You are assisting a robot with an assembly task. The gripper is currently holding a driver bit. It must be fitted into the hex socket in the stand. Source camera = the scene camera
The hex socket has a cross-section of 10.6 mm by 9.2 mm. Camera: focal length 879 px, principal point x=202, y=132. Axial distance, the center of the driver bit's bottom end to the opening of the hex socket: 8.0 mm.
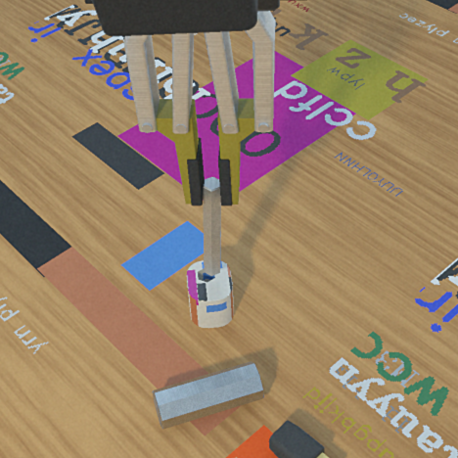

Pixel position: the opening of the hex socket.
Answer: x=206, y=274

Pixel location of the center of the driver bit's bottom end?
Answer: x=212, y=269

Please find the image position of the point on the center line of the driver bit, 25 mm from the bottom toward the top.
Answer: x=212, y=237

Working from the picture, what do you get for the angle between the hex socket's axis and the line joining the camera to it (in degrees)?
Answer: 41

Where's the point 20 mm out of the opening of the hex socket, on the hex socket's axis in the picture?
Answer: x=204, y=249

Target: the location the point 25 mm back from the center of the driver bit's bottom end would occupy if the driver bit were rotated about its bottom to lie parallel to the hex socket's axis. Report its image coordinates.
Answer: x=209, y=236

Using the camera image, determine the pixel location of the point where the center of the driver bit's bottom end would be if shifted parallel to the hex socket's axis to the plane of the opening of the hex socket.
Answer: x=213, y=279

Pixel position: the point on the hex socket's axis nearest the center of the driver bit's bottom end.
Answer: x=205, y=264

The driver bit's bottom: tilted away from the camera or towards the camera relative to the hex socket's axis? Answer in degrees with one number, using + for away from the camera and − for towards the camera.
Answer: 3

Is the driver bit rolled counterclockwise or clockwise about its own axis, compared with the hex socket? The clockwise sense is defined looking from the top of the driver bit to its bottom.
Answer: Clockwise

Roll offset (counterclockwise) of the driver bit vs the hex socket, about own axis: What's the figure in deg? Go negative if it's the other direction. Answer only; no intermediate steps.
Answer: -9

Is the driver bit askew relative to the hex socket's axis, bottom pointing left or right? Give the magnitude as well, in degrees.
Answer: 2° left

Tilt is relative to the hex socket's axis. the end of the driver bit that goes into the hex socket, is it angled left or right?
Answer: left

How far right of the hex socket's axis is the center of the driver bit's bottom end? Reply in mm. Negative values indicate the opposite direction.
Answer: 3.3

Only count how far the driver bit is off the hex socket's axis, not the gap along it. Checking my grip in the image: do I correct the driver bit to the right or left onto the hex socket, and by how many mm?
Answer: Left, 3.3 mm

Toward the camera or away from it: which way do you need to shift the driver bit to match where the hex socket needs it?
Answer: Away

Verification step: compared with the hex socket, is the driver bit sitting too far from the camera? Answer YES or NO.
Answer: NO

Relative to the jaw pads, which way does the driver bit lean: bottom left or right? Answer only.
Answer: Left
